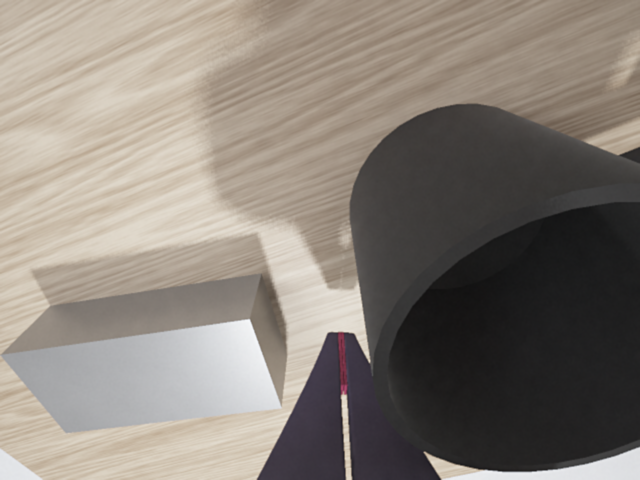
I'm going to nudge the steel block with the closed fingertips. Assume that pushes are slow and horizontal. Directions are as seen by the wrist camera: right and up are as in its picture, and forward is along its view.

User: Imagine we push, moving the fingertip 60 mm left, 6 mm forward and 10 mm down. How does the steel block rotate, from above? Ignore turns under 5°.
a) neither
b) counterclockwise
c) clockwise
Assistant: a

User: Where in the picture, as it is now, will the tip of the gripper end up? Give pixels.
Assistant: [213, 352]

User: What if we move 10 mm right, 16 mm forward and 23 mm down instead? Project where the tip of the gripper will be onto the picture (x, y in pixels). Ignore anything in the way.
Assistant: [358, 372]

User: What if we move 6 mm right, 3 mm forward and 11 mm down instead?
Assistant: [353, 358]

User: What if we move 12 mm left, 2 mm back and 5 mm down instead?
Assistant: [313, 347]
